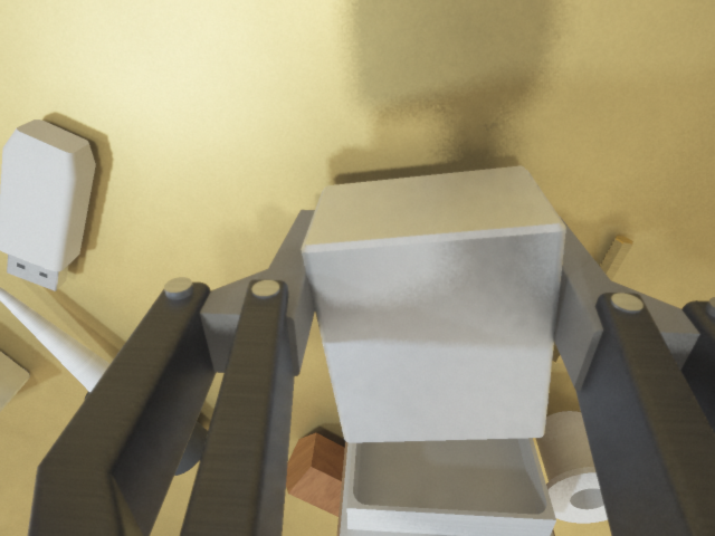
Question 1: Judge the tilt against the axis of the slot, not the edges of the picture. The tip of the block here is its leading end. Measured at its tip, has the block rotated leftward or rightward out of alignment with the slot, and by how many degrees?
Rightward, 7.9°
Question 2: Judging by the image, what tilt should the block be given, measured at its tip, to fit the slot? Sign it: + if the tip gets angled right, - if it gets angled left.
-7.9°
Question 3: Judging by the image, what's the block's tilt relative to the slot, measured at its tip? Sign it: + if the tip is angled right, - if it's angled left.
7.9°
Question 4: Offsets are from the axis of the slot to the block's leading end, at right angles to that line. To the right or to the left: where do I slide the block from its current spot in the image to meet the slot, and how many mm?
To the right, 3.8 mm
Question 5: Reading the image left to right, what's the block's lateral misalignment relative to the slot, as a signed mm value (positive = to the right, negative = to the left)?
-3.8 mm
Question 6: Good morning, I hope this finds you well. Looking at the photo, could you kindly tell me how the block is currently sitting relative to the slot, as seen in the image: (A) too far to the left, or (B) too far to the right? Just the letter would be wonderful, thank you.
A
